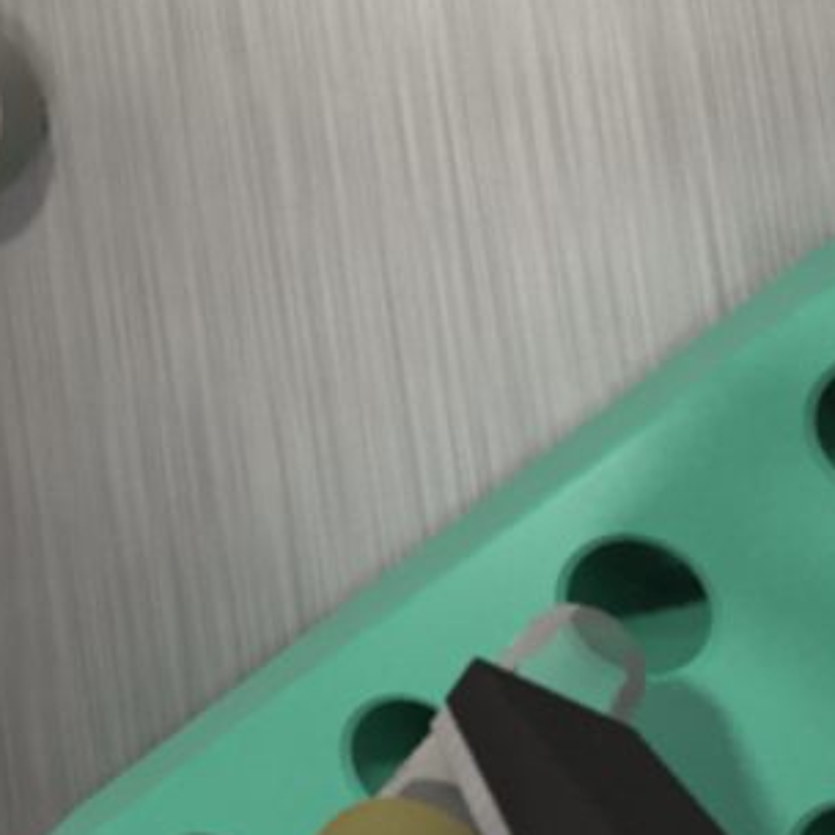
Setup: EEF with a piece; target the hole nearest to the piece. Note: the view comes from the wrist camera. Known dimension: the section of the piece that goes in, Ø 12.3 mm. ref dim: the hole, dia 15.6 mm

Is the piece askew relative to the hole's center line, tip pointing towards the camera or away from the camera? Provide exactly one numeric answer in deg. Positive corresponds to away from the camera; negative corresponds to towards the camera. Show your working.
If it were straight, the piece would be seen about 21° from end-on
It's seen about 19° from end-on
Its rear end leans 21 - 19 = 2° towards the camera, so its tip points away from the camera
So: 2
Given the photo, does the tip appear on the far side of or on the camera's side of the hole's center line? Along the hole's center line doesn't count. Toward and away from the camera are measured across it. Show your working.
Tip at (583, 663), hole at (636, 610)
Gap along the axis ≈ 25.0 mm
Pushed straight in, it lands at (610, 591)
Its miss has a component of 6.6 px towards the camera
Scale that way ≈ 8.21 px/mm
Offset = 6.6 / 8.21 = 0.8 mm
So: camera's side
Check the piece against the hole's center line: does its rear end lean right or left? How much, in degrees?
4 deg left
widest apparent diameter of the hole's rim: 154 px
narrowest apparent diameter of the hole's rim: 127 px
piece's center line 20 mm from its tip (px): (543, 720)
